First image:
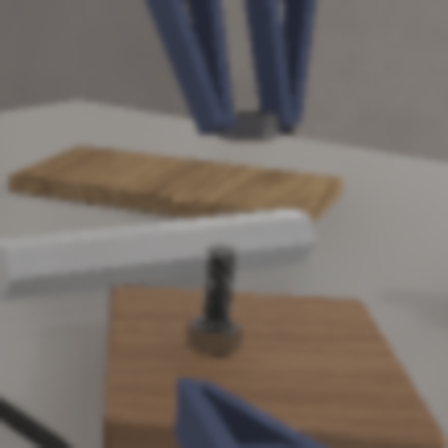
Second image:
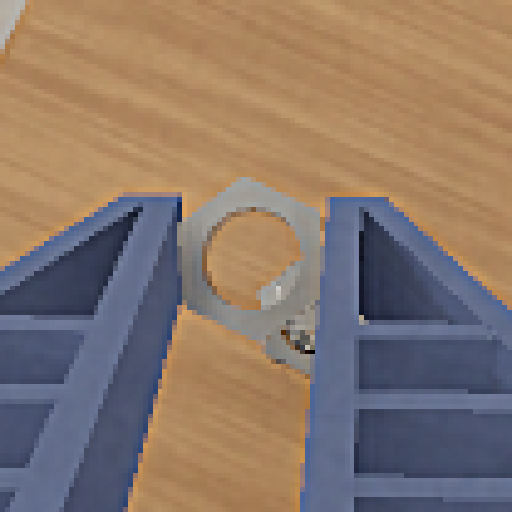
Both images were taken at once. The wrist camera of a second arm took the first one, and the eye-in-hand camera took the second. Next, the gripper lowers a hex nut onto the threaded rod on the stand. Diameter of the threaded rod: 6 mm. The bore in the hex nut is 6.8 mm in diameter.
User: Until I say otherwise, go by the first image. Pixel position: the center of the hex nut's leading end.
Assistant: (247, 139)

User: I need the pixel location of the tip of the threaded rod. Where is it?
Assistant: (222, 248)

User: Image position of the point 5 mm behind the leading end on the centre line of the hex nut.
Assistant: (248, 113)

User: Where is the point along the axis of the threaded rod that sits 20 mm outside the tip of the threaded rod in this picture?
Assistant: (231, 149)

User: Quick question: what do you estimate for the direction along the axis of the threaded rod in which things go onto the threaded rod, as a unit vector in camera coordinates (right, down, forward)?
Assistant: [-0.02, 0.94, 0.33]

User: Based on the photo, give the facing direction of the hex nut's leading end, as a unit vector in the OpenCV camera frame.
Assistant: [0.01, 0.97, 0.24]

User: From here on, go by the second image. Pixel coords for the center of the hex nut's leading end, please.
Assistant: (256, 261)

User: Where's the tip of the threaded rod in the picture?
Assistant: (311, 294)

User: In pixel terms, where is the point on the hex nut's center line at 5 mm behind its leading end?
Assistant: (251, 258)

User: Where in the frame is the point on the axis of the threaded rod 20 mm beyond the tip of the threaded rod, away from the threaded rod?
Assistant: (304, 260)

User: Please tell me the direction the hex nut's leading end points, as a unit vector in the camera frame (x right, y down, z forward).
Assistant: [0.04, 0.14, 0.99]

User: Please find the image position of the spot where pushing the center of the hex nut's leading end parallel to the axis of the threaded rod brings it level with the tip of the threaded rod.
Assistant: (269, 297)

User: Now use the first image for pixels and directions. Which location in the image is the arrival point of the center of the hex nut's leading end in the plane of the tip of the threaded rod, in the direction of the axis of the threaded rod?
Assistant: (236, 247)

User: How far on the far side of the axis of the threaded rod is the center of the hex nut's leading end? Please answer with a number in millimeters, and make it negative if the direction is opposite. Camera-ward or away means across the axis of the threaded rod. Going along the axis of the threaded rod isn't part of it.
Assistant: 1.9

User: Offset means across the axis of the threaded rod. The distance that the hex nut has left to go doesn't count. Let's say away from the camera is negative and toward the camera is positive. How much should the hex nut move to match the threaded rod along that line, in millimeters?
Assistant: +1.9 mm

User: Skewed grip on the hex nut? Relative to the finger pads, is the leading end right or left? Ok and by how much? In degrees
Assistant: Unclear from this view: somewhere between 5° left and 36° right. A closer look or another angle would help.
